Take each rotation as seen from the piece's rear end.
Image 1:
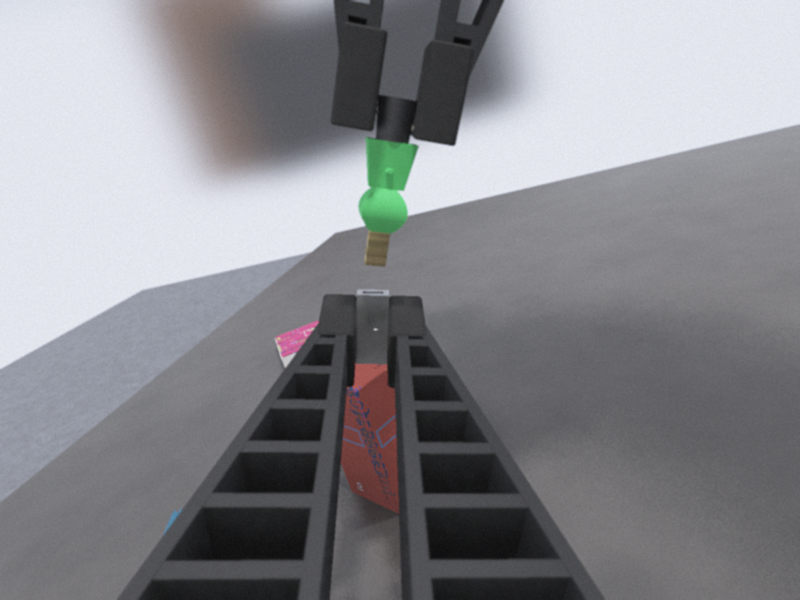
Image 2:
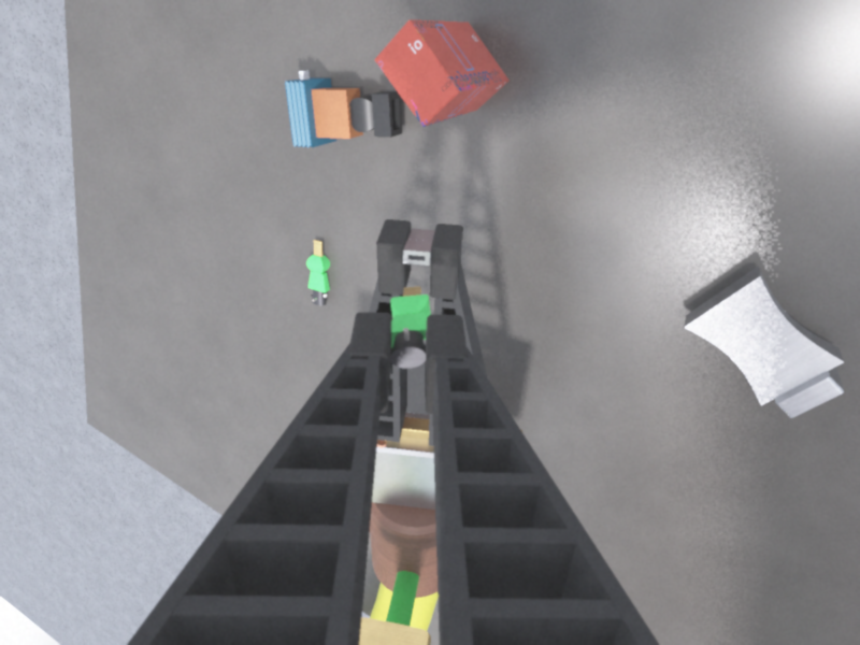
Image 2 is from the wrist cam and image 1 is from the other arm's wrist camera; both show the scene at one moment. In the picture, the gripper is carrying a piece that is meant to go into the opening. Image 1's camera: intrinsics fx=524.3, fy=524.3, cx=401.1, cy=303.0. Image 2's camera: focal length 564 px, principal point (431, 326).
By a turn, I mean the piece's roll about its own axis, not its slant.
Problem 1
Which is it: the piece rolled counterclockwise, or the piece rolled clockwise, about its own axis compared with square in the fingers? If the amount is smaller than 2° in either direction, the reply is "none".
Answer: counterclockwise
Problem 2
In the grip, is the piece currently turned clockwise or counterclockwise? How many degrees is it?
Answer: counterclockwise, 8°
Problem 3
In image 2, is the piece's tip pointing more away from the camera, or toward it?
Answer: away
